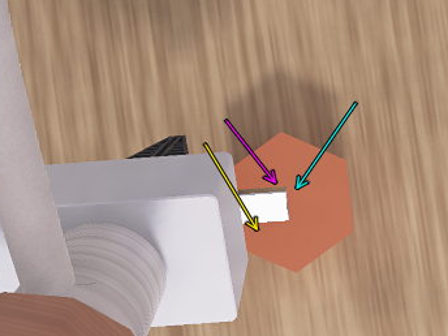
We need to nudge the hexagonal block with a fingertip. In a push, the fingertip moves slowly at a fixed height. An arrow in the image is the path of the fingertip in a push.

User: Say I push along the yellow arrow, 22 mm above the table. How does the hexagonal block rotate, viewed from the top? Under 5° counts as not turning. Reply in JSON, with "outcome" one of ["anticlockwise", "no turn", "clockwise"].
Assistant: {"outcome": "anticlockwise"}
